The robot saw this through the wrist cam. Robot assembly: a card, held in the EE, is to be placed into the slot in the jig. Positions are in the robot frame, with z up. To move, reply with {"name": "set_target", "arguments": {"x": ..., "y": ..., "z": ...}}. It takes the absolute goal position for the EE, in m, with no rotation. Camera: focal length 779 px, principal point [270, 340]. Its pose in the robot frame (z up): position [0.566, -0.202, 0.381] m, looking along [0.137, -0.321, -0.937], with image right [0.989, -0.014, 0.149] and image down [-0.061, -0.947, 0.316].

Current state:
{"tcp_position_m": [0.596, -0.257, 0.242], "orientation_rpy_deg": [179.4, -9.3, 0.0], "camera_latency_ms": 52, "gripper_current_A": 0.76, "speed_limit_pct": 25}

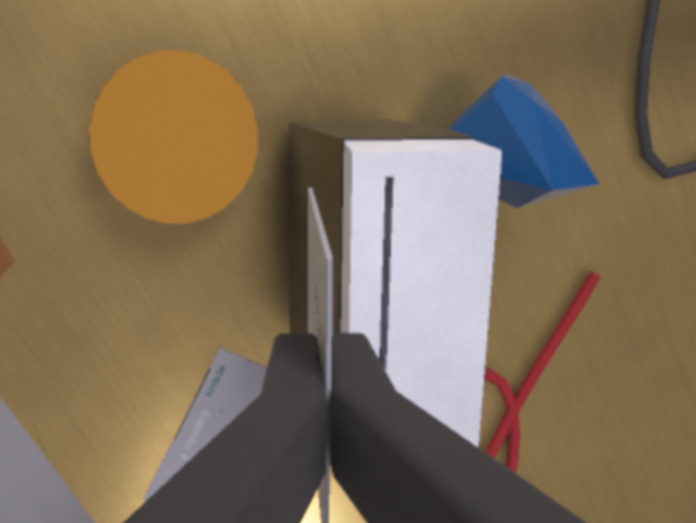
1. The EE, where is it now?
[0.596, -0.257, 0.242]
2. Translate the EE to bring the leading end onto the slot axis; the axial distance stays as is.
{"name": "set_target", "arguments": {"x": 0.617, "y": -0.256, "z": 0.246}}
